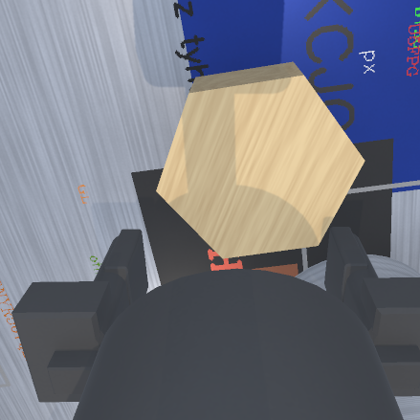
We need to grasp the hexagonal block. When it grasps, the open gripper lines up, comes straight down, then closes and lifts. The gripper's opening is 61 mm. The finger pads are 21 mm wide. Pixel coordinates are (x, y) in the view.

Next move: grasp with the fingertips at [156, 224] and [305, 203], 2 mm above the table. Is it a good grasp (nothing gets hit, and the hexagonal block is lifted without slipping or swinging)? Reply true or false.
false
